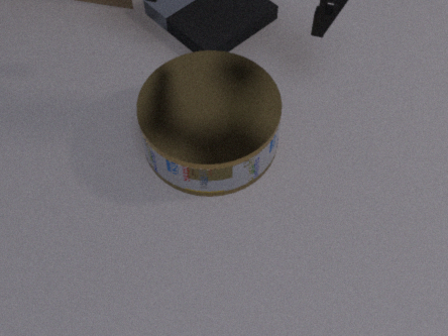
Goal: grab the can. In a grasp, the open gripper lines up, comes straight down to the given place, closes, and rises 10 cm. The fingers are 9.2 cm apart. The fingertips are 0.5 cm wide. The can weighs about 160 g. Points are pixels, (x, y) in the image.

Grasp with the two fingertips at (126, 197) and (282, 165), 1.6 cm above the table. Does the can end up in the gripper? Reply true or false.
false
